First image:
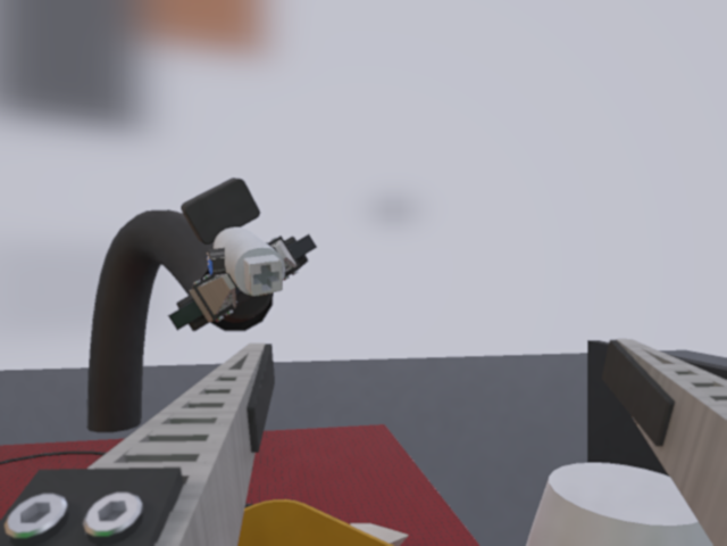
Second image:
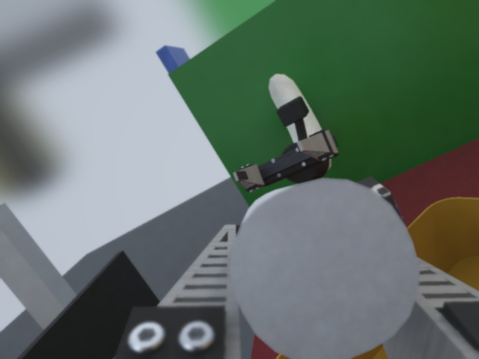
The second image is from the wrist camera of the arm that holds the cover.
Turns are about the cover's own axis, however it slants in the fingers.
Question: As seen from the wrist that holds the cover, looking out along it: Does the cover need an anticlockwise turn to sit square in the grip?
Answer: No
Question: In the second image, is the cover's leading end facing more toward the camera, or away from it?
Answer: Away
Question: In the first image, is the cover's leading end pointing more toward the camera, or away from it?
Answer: Toward
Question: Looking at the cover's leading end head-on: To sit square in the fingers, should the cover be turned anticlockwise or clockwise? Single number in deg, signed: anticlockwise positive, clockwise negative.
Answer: +23
